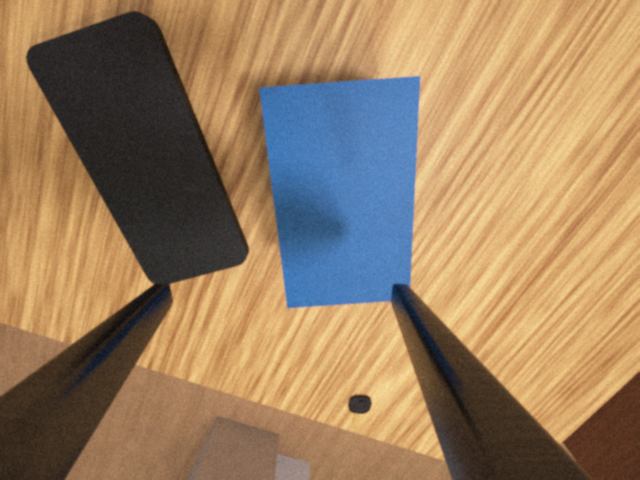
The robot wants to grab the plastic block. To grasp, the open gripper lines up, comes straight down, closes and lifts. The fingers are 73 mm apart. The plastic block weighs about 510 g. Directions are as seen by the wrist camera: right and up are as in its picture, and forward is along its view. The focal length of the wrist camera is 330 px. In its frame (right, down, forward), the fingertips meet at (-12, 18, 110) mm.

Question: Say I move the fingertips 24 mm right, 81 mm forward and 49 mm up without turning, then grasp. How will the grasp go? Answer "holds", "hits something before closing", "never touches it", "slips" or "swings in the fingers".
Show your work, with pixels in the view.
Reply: Open fingertips: (277, 185) and (403, 186)
Their height above the table: 42 mm
Way in: clear.
The fingers overlap it by 41 mm from their tips.
Width at the pads: 65 mm
Once gripped, the pads press on it about 5° from head-on.
Weight: about 510 g
Center of mass: (338, 186), 3 mm horizontally from the middle of where it's gripped
The pads can hold that.
Answer: holds
